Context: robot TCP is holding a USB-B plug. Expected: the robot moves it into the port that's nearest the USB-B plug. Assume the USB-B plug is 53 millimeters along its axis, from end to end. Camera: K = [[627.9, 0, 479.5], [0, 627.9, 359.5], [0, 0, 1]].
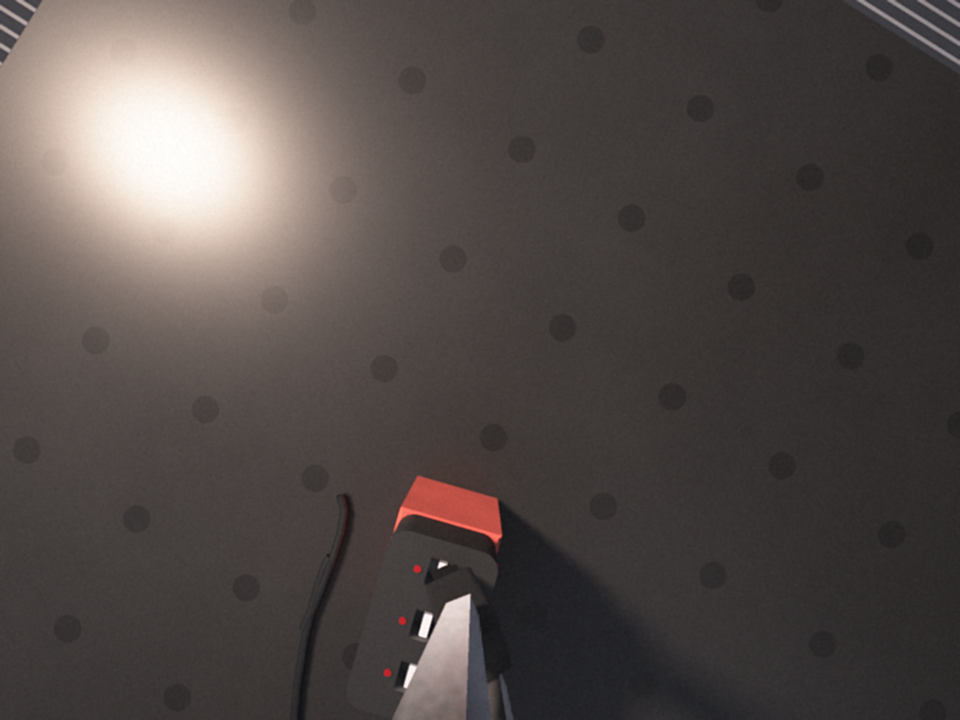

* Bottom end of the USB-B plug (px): (448, 579)
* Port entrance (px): (440, 575)
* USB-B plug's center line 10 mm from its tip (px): (452, 590)
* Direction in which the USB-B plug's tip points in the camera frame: [-0.17, 0.04, 0.98]
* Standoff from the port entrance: 2.6 mm
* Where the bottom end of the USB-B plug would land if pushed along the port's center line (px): (448, 575)
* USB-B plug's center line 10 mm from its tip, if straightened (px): (446, 592)
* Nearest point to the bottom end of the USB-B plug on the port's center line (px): (439, 578)

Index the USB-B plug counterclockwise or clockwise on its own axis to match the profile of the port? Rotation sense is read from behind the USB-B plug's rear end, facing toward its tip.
Clockwise

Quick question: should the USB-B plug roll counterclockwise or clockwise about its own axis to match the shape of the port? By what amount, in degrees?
37° clockwise

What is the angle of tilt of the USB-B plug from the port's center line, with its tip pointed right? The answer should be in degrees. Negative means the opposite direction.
-9

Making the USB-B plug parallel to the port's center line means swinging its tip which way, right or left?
Right

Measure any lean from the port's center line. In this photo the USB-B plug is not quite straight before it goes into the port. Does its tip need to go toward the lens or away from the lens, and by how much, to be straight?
Toward the lens, 4°
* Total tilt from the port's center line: 10°
